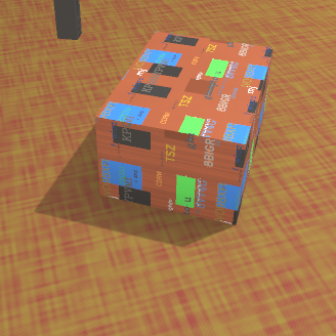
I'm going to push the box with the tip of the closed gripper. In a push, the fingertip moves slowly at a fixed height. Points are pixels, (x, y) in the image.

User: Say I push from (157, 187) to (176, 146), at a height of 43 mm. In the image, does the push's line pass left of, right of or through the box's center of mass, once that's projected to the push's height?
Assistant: Through it

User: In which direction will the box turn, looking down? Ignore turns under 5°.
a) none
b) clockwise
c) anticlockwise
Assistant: a
